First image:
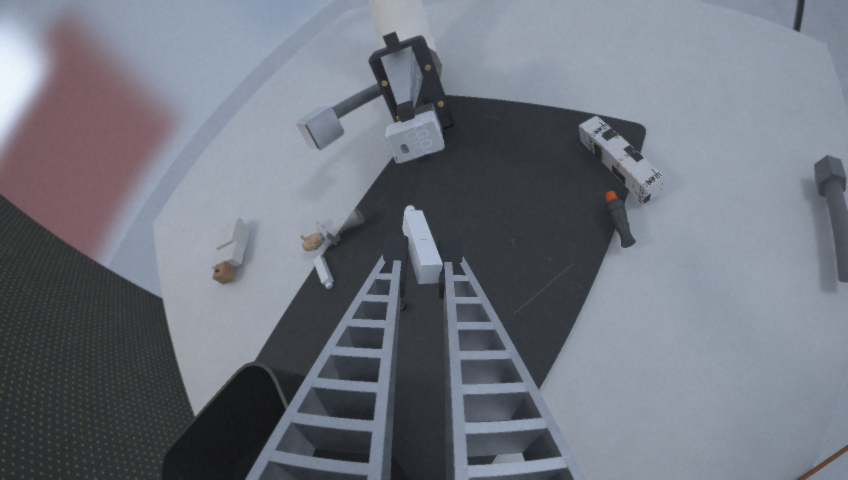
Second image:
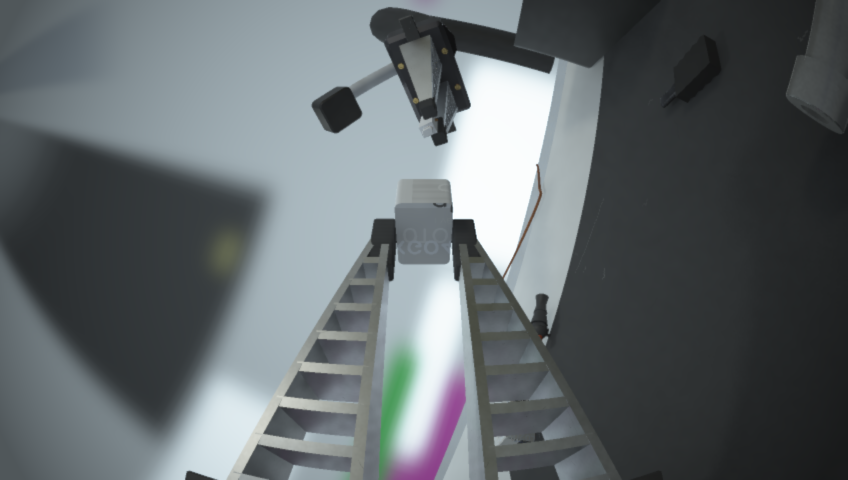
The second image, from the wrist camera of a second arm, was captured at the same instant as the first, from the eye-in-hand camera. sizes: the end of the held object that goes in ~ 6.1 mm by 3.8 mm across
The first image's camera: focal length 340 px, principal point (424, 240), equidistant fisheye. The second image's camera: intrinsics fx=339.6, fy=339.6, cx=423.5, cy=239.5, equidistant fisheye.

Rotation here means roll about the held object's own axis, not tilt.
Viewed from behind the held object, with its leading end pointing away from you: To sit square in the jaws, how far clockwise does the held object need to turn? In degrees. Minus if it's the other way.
-7
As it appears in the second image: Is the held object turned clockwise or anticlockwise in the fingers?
Anticlockwise
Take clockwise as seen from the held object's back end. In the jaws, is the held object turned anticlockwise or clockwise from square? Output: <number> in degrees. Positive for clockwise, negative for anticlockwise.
7
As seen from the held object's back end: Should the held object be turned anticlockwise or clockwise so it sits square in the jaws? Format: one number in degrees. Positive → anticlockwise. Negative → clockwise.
7
